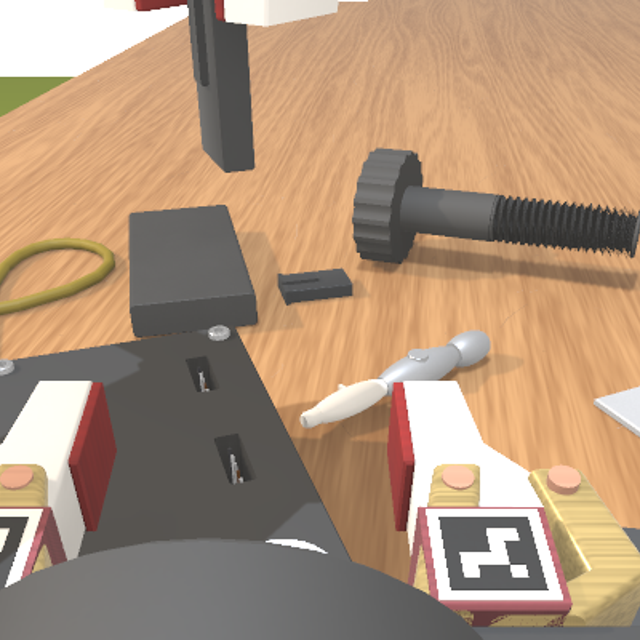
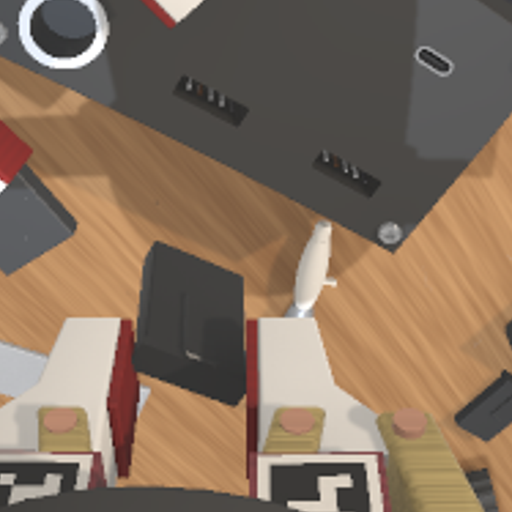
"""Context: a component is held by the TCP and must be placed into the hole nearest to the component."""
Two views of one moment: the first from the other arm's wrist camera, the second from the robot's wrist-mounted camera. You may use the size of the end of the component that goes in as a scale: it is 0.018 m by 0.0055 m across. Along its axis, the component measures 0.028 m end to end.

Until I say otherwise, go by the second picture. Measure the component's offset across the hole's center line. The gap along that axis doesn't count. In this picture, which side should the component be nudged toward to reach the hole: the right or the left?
It should be nudged toward the right.
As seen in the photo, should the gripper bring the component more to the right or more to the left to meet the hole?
It should bring it more to the right.
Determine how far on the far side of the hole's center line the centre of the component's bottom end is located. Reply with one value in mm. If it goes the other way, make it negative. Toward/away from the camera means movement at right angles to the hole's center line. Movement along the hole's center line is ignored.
4
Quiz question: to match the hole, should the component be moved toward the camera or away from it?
Toward it
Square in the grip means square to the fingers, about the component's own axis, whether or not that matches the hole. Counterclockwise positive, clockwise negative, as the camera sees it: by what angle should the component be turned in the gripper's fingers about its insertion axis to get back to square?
29°
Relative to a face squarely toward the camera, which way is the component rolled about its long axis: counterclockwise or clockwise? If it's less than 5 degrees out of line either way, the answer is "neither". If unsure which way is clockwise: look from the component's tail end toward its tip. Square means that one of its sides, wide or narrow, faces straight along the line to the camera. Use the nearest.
Clockwise
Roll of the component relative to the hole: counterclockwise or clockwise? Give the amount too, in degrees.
Counterclockwise, 2 degrees
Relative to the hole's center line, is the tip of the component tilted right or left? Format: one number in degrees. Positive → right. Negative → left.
-1
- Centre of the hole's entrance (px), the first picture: [234, 457]
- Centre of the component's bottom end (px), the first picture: [227, 159]
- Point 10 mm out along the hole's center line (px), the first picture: [230, 419]
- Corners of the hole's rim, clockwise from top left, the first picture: [213, 437], [238, 433], [257, 479], [229, 484]
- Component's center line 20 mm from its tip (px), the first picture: [218, 35]
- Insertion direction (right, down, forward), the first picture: [0.03, 0.83, 0.56]
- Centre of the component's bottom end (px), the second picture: [193, 267]
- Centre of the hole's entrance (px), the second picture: [210, 101]
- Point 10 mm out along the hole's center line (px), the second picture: [209, 119]
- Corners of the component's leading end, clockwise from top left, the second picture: [155, 238], [244, 275], [230, 296], [142, 260]
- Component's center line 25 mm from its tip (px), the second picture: [190, 361]
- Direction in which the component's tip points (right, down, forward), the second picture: [-0.03, -0.69, 0.72]
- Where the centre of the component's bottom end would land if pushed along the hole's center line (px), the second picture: [205, 115]
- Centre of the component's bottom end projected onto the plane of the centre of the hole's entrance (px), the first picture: [251, 452]
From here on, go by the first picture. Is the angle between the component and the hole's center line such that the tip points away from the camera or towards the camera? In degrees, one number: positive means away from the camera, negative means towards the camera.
-2
